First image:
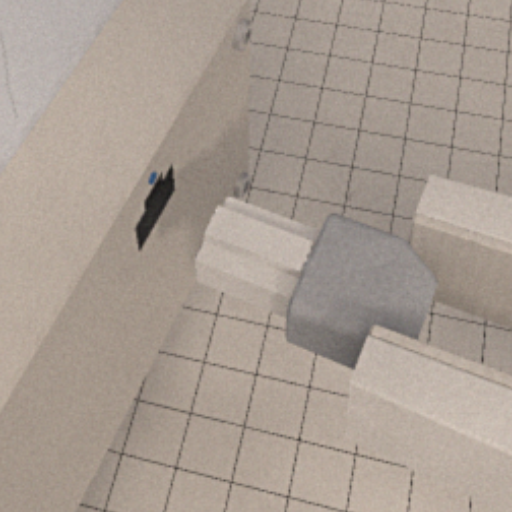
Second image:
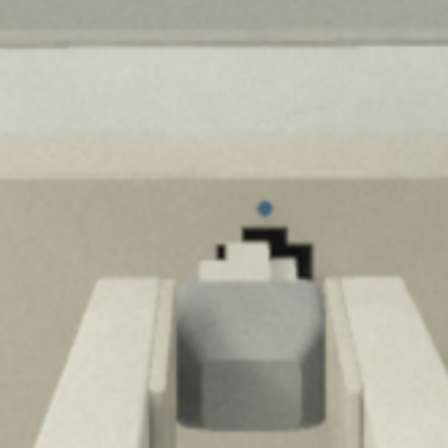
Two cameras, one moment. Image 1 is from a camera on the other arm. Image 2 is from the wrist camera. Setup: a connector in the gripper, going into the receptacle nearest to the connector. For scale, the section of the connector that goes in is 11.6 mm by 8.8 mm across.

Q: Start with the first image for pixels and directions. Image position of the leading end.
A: (211, 237)
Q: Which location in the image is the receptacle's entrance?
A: (155, 207)
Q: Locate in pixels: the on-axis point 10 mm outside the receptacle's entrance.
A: (214, 231)
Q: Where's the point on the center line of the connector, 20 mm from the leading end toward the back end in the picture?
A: (340, 288)
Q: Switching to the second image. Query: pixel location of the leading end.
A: (247, 285)
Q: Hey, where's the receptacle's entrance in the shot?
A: (264, 271)
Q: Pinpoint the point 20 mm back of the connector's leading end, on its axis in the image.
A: (249, 349)
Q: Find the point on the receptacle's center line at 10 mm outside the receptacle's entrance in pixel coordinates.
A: (266, 300)
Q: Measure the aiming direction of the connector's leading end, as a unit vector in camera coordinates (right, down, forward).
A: [0.00, -0.07, 1.00]
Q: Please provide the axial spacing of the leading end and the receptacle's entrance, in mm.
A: 11
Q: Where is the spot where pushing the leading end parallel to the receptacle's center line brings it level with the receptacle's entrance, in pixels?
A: (246, 256)
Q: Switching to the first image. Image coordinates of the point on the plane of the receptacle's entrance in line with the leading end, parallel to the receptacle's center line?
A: (147, 212)
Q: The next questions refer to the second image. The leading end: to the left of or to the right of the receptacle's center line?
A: Left
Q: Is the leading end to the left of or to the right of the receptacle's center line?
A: Left
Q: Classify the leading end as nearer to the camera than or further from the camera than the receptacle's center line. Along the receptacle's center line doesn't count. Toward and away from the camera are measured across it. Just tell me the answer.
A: Nearer
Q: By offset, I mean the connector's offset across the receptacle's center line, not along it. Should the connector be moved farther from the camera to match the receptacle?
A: Yes
